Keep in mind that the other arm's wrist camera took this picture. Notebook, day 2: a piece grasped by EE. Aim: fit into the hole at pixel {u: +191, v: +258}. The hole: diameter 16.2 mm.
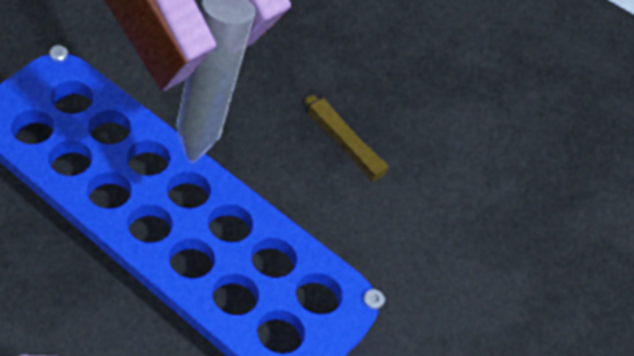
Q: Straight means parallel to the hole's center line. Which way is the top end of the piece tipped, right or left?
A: It's tipped right.
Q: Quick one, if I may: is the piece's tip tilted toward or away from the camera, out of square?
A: Toward
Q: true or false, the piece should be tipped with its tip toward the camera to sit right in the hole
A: false
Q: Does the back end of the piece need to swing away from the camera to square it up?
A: No
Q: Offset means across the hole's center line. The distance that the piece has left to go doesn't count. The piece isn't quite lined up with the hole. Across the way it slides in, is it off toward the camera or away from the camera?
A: away
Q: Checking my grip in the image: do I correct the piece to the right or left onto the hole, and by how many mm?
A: Right, 3.6 mm
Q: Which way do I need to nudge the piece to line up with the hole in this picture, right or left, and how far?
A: Right, 3.6 mm
